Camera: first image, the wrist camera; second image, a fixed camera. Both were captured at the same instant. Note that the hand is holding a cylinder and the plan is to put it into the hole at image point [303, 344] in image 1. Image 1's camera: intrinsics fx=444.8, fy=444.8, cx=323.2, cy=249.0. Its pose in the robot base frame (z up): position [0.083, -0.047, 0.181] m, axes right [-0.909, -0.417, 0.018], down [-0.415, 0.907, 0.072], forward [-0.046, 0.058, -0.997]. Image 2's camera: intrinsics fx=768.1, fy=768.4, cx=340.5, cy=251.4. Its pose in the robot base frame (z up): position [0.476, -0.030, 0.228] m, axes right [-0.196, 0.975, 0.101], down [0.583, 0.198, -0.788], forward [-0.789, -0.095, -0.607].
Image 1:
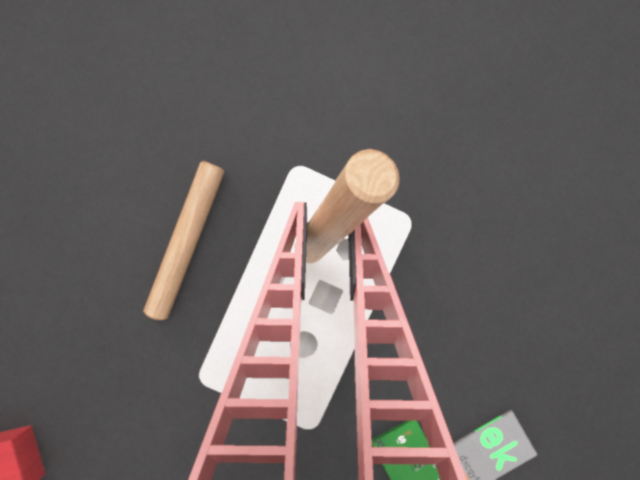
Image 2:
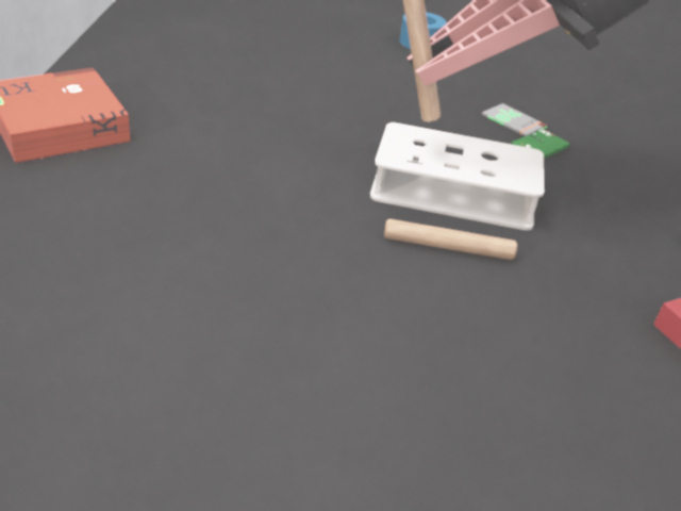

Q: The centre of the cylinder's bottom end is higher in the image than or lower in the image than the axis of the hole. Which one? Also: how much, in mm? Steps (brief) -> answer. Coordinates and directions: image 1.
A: Leading end at (309, 248), hole at (303, 344)
Gap along the axis ≈ 24.4 mm
Pushed straight in, it lands at (310, 244)
Its miss has a component of 100.5 px up in the image
Scale that way ≈ 2.49 px/mm
Offset = 100.5 / 2.49 = 40.4 mm
=> higher, 40.4 mm
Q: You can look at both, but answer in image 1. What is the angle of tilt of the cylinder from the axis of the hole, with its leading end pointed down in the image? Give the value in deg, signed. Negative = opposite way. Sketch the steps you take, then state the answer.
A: Leading end at (309, 248)
50 mm back along its center line: (346, 206)
If it were straight, that would be at (306, 263)
The difference has a component of 56.9 px up in the image
At about 4.34 px/mm, that's 56.9 / 4.34 = 13.1 mm
Its rear end leans asin(13.1 / 50) = 15° that way, so its leading end points down in the image
=> 15
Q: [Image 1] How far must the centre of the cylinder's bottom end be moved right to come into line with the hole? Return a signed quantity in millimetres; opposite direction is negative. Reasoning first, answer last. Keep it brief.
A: Leading end at (309, 248), hole at (303, 344)
Gap along the axis ≈ 24.4 mm
Pushed straight in, it lands at (310, 244)
Its miss has a component of 6.5 px right
Scale that way ≈ 2.51 px/mm
Offset = 6.5 / 2.51 = 2.6 mm
=> -2.6
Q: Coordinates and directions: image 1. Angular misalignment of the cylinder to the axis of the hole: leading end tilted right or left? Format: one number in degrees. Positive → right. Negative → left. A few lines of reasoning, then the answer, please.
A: Leading end at (309, 248)
50 mm back along its center line: (346, 206)
If it were straight, that would be at (306, 263)
The difference has a component of 40.3 px right
At about 4.34 px/mm, that's 40.3 / 4.34 = 9.3 mm
Its rear end leans asin(9.3 / 50) = 11° that way, so its leading end points left
=> -11
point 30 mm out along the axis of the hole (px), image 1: (301, 370)
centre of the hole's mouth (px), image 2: (489, 156)
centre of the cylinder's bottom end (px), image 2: (431, 118)
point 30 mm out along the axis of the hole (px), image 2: (501, 110)
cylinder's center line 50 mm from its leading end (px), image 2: (418, 30)
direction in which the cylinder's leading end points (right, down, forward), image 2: [0.20, 0.84, 0.50]
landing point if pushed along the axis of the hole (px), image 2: (424, 155)
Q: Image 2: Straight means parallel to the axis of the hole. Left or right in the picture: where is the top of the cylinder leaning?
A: Left
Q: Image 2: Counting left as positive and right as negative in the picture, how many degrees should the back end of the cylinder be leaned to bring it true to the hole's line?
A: -18°
